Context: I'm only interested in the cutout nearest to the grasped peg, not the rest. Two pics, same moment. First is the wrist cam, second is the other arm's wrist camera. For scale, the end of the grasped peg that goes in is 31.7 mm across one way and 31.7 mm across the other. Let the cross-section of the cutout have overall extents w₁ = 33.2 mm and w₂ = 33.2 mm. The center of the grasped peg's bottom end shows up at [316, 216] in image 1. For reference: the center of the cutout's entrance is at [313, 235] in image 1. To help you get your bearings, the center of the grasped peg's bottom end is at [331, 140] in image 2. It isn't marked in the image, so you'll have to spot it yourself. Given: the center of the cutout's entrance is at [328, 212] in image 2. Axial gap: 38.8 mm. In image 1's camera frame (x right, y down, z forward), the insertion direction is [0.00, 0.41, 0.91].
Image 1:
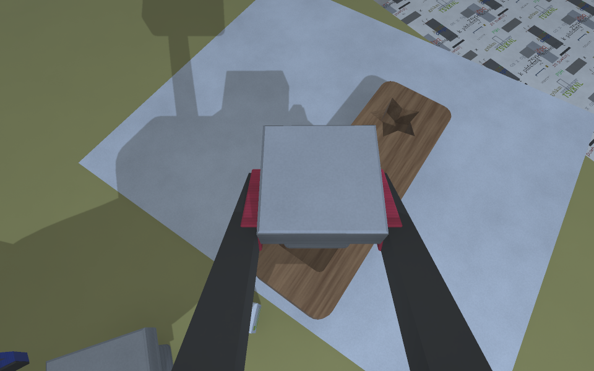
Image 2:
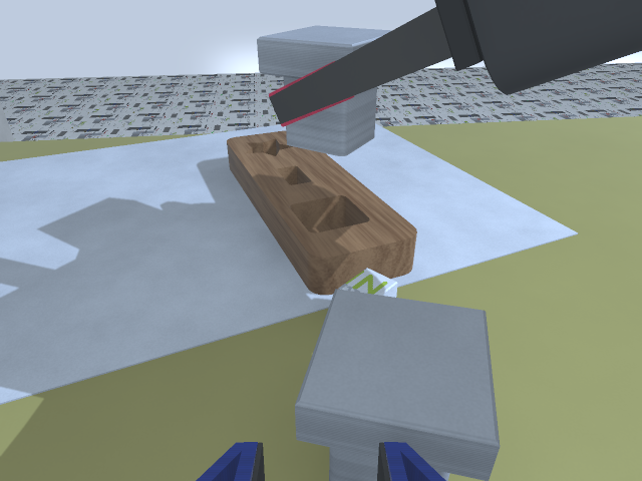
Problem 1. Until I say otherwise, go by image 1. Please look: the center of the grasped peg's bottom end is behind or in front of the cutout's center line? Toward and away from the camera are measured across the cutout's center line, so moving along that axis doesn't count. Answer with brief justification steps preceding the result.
Image 1: lower end at [316, 216], cutout at [313, 235]
Image 2: lower end at [331, 140], cutout at [328, 212]
Let g be the gap along the axis, d the offset away from image 1's camera, and s the offset to the right in image 1
s ≈ 0.2 mm
In image 1 it looks 9.5 mm out along the axis: 0.27 g + 0.96 d = 9.5
In image 2 it looks 34.1 mm out along the axis: 0.88 g + 0.3 d + 0.36 s = 34.1
Solving: g = 39.0 mm, d = -1.1 mm
Answer: in front
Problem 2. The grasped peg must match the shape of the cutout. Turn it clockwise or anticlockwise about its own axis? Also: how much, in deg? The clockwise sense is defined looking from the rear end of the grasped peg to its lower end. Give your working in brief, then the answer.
Across its lower end, its midline runs from [284, 216] to [348, 216]
Matched to the cutout, that would run from [290, 199] to [343, 234]
So it's rolled about 35° anticlockwise
Answer: 35° clockwise
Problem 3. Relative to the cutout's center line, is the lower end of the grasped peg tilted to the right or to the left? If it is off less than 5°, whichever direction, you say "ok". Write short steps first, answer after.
Lower end at [316, 216]
30 mm back along its center line: [318, 192]
If it were straight, that would be at [319, 192]
The difference has a component of 0.6 px to the left
At about 2.45 px/mm, that's 0.6 / 2.45 = 0.2 mm
Its rear end leans asin(0.2 / 30) = 0° that way
Answer: ok
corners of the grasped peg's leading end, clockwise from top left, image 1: [284, 187], [346, 187], [350, 248], [283, 248]
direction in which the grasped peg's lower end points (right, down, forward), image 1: [0.01, 0.42, 0.91]
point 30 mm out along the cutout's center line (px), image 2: [329, 157]
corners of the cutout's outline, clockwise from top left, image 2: [287, 205], [343, 194], [372, 221], [310, 234]
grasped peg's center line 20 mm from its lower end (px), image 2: [331, 97]
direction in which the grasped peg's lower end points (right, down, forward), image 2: [0.01, 0.85, 0.52]
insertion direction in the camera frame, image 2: [0.00, 0.85, 0.52]
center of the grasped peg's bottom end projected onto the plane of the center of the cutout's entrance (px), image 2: [330, 213]
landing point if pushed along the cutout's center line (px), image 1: [313, 237]
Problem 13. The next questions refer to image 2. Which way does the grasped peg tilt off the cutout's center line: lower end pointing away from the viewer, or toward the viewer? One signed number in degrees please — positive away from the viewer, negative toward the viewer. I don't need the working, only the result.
0
